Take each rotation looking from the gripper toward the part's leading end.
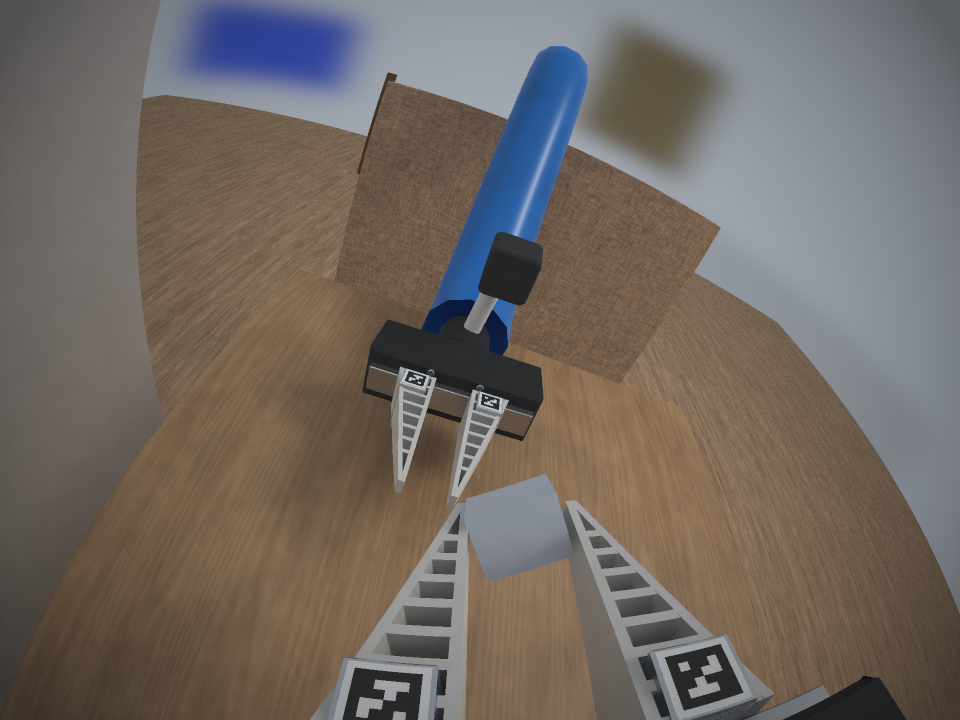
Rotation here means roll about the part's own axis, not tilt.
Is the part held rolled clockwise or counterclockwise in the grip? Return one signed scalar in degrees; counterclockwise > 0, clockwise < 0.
18
